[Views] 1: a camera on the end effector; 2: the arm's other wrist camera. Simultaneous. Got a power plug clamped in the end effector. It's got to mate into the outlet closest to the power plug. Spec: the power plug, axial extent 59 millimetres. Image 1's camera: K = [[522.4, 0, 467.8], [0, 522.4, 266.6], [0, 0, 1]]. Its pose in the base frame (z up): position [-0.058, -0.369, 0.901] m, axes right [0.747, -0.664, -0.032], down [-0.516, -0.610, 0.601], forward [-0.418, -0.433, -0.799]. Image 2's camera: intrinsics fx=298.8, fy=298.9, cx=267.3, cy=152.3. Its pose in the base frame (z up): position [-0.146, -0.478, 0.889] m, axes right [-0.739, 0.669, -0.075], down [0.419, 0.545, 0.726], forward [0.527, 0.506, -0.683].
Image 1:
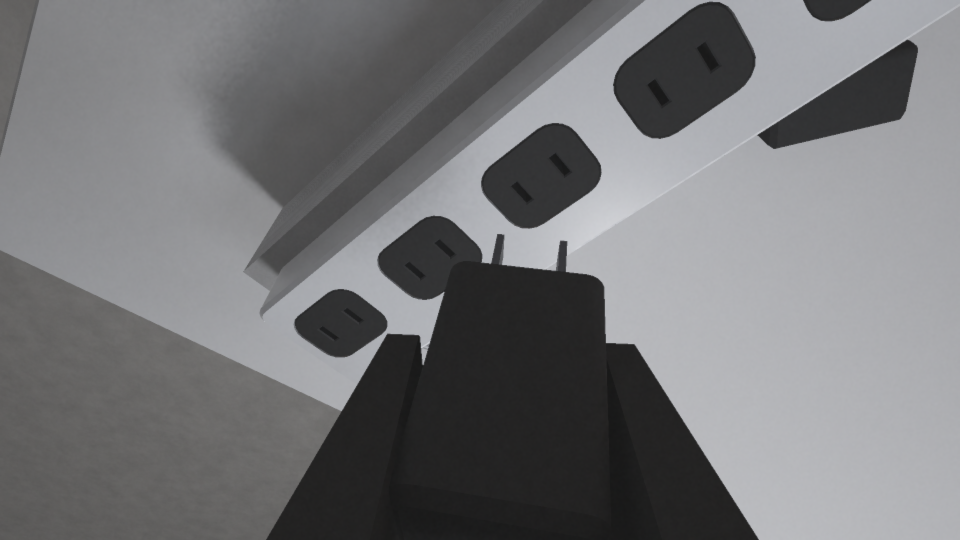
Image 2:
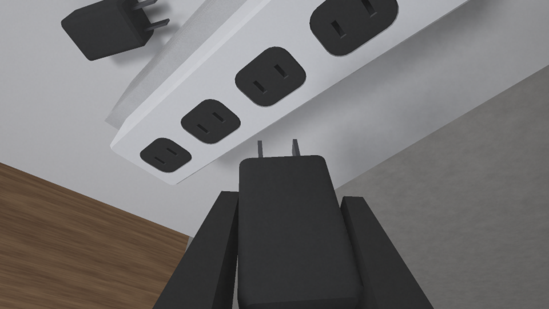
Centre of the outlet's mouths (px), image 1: (540,179)
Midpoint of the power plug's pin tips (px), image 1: (531,248)
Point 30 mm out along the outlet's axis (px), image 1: (551,242)
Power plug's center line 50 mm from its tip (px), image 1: (501,480)
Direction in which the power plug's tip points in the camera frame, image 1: [0.17, -0.67, 0.73]
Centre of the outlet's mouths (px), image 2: (270,79)
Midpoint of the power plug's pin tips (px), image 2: (277,145)
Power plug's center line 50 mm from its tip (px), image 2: (294,277)
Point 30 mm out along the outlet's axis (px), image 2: (264,124)
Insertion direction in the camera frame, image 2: [0.08, -0.73, 0.68]
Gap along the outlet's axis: 38 mm
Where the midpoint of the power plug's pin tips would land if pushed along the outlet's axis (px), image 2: (281,86)
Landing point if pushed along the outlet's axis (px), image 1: (521,166)
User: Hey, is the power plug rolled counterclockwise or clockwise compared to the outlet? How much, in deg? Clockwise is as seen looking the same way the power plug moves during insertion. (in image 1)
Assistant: Clockwise, 42°
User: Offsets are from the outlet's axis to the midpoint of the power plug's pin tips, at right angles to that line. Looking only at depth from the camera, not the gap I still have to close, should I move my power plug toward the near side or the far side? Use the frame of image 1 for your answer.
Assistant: Toward the far side.
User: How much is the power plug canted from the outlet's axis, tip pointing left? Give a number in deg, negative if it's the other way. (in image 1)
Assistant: -9
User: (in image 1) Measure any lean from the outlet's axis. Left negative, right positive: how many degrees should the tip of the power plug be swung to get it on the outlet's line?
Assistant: -9°
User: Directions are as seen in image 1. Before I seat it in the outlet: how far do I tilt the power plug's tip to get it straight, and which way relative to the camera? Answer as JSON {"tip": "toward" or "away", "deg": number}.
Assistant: {"tip": "away", "deg": 4}
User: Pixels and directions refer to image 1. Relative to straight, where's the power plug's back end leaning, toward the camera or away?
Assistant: It's leaning away from the camera.
